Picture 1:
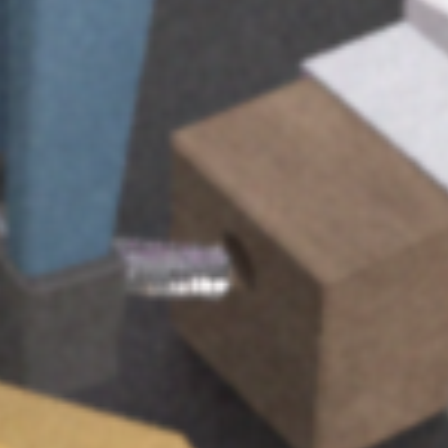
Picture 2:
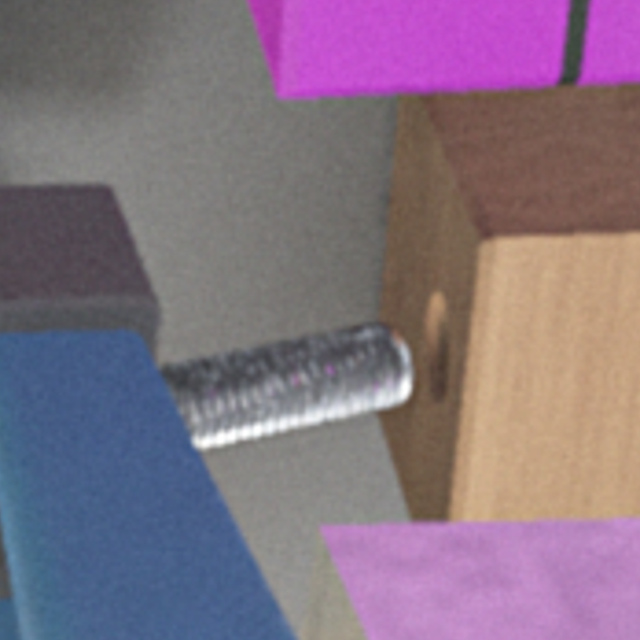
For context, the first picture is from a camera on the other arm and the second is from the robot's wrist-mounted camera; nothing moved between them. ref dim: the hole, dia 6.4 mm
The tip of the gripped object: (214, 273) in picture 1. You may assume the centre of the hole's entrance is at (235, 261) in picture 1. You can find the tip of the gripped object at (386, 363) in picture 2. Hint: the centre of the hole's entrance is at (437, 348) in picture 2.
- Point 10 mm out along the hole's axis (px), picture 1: (161, 294)
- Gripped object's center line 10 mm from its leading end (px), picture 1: (143, 267)
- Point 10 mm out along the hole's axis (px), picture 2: (285, 352)
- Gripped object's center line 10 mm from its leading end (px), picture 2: (260, 389)
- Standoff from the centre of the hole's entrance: 3 mm
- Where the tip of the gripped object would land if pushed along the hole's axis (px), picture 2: (437, 362)
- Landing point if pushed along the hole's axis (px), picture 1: (239, 262)
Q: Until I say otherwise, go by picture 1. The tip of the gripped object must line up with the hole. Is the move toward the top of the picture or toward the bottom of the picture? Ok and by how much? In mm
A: 0 mm
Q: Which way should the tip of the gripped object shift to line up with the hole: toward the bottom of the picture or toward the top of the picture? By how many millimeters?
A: 0 mm
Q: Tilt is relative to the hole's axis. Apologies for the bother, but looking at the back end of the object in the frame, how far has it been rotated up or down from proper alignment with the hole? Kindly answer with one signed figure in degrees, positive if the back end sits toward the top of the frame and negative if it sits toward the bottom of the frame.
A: +22°
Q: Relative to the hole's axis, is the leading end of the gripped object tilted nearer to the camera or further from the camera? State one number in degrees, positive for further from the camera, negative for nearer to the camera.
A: 16
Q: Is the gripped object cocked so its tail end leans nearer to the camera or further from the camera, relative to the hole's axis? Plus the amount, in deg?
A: 16° nearer
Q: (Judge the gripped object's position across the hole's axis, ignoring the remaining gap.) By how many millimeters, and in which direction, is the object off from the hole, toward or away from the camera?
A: 1 mm toward the camera
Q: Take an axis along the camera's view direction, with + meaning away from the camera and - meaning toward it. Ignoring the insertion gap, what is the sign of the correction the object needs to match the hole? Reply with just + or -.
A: +
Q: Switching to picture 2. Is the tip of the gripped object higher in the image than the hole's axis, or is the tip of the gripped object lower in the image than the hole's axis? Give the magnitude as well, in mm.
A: 1 mm lower
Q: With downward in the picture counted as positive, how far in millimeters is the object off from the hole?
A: +1 mm
